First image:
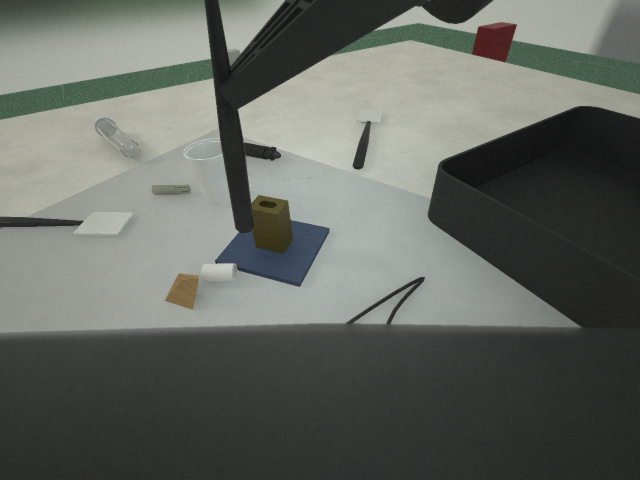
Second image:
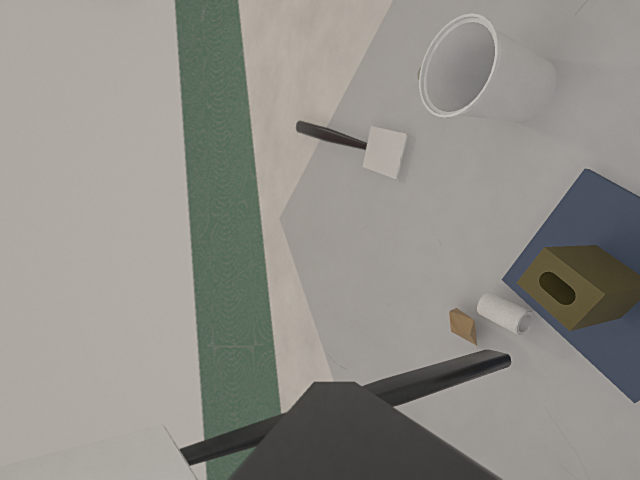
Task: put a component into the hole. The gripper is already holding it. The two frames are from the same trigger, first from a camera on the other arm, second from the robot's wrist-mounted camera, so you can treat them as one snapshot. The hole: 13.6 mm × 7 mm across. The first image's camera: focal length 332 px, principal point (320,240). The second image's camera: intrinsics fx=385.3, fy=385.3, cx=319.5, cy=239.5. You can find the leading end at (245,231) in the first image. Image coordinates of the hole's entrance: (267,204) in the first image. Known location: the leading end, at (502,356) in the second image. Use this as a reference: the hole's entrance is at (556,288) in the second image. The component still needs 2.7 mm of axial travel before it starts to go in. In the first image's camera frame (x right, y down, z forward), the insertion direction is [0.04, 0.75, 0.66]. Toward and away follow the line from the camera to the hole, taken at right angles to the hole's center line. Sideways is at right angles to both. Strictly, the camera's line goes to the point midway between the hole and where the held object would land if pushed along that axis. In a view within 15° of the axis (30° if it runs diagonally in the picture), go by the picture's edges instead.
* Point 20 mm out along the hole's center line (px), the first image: (263,179)
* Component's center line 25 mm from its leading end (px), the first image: (240,197)
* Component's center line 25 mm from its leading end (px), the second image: (463,368)
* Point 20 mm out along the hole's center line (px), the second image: (522,292)
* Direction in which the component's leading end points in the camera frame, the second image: [0.82, 0.00, 0.57]
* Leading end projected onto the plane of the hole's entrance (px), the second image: (506,355)
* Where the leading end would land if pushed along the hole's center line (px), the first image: (246,234)
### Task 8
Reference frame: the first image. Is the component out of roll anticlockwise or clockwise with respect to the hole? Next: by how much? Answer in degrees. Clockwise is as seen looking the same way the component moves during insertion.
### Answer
38° anticlockwise
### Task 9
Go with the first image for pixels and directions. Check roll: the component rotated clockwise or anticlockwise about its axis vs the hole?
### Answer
Anticlockwise
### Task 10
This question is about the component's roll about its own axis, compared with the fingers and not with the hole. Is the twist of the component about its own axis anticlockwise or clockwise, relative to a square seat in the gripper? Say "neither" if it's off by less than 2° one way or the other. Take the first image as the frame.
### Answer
neither
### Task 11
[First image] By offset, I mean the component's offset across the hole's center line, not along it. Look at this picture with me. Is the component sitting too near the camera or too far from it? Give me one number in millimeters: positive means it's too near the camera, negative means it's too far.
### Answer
+29.0 mm
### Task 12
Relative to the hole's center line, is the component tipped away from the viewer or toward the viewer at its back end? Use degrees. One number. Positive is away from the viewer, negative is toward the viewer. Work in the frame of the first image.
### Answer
1
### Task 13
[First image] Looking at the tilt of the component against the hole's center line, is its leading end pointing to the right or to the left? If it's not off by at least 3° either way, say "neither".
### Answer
Left
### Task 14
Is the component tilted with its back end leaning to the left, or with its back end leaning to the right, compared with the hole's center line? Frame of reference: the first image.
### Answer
Right
